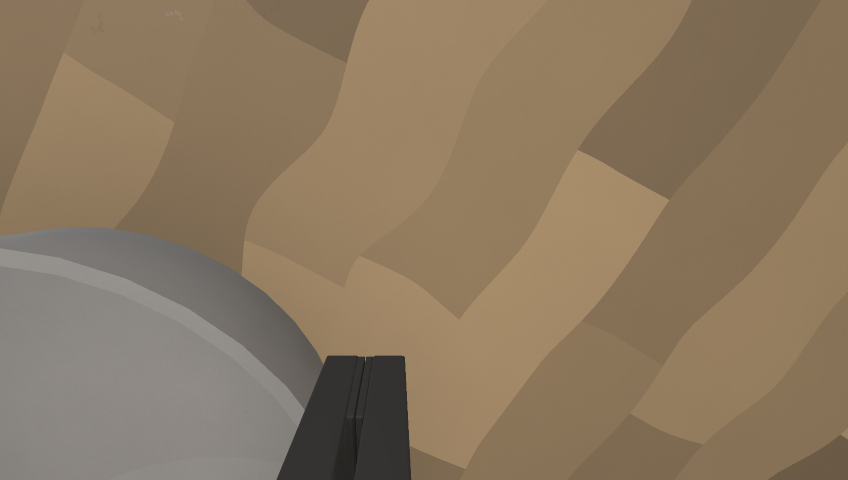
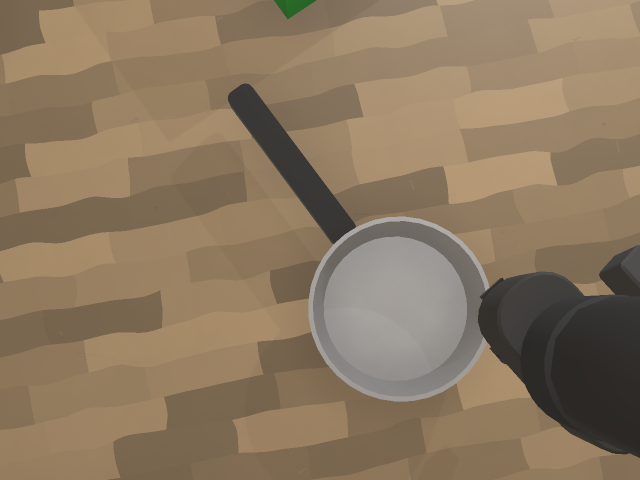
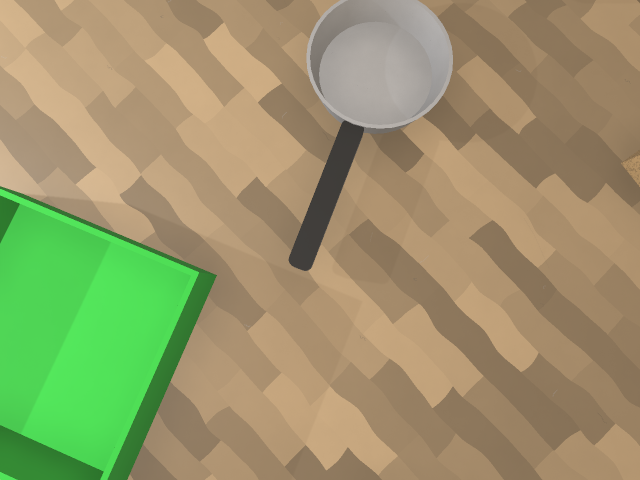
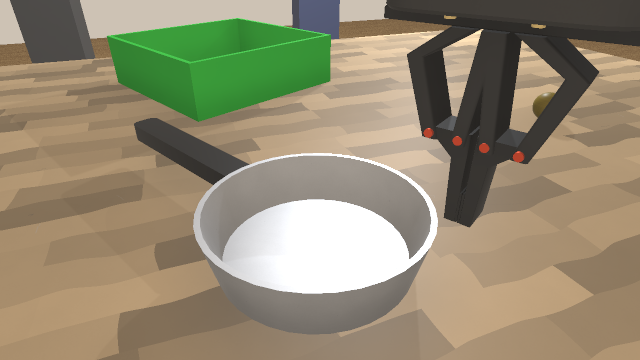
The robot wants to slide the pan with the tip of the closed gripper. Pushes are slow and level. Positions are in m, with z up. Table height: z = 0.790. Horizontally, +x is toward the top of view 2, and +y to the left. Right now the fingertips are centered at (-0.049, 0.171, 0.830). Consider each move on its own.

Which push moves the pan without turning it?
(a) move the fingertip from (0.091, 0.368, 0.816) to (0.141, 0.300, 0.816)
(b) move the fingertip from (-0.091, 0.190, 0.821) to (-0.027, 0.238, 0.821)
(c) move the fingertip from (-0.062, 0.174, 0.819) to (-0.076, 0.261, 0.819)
(b)
